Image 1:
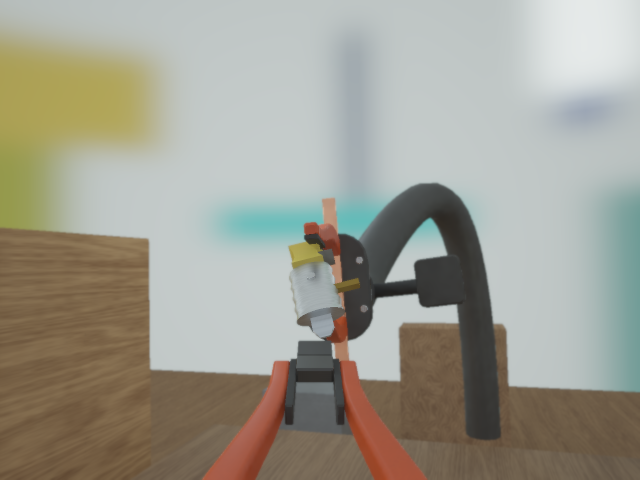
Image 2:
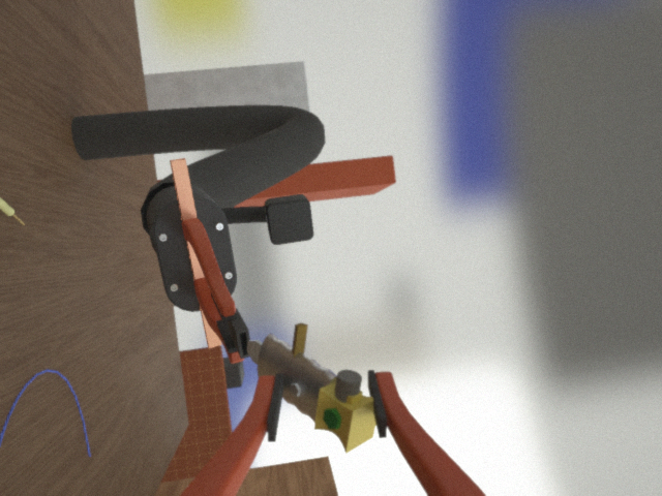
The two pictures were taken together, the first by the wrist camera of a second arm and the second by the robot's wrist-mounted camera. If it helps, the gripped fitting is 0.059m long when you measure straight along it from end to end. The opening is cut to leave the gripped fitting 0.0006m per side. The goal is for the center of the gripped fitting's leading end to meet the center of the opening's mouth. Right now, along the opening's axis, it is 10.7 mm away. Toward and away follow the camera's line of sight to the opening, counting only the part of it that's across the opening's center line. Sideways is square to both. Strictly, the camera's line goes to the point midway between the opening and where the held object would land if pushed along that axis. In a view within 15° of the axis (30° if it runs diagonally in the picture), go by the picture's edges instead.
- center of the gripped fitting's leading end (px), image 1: (325, 336)
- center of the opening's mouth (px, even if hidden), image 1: (314, 347)
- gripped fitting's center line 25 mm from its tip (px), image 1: (315, 296)
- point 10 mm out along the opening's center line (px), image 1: (314, 337)
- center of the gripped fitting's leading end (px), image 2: (248, 345)
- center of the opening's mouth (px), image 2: (244, 343)
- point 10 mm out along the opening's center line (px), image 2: (250, 354)
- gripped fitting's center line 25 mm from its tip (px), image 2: (291, 375)
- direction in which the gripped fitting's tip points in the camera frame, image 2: [-0.70, -0.29, 0.65]
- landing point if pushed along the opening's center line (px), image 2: (242, 334)
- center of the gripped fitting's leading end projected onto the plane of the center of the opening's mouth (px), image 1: (326, 347)
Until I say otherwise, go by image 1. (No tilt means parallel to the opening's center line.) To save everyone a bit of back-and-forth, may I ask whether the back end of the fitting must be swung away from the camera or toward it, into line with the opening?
Away
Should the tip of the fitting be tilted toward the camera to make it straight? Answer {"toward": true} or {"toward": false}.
{"toward": true}
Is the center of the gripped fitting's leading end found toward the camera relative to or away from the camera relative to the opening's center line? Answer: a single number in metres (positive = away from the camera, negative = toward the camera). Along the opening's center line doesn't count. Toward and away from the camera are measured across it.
0.0003
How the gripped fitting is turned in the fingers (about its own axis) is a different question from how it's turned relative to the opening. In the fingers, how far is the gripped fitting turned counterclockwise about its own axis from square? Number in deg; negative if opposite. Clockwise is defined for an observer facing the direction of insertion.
-12.9
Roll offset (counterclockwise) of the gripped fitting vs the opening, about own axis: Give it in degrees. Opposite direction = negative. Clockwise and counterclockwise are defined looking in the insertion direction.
-12.6
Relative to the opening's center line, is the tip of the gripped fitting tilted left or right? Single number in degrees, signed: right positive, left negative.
8.1
